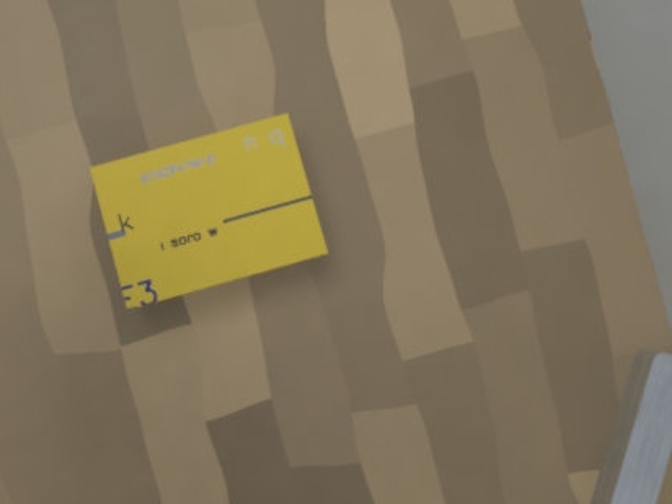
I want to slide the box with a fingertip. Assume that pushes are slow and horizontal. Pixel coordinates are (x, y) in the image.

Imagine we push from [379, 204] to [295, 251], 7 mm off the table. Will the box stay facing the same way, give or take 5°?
No.
